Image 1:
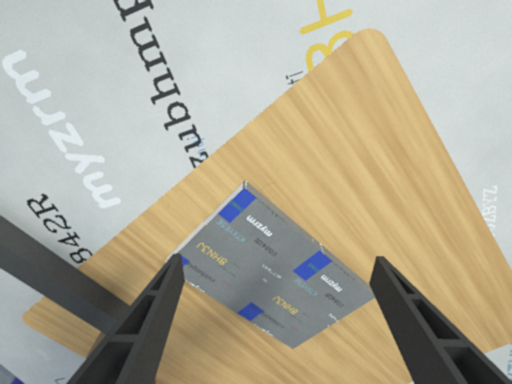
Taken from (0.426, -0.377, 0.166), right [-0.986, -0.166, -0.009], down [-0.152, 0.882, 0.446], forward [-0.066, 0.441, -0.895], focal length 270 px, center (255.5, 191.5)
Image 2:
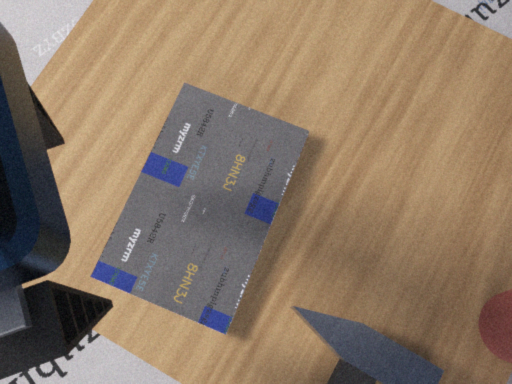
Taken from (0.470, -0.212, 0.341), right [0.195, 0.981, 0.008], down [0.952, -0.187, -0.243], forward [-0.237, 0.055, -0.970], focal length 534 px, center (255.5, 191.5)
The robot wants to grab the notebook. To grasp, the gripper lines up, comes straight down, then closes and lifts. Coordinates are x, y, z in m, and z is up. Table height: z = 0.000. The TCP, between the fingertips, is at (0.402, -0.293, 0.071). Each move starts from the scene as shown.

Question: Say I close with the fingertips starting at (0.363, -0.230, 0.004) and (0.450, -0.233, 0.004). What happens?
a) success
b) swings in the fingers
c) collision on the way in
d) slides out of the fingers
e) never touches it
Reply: c

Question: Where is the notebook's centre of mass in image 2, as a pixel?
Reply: (204, 203)

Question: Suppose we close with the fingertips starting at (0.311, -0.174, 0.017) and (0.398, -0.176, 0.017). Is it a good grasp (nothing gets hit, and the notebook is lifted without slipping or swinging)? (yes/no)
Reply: no
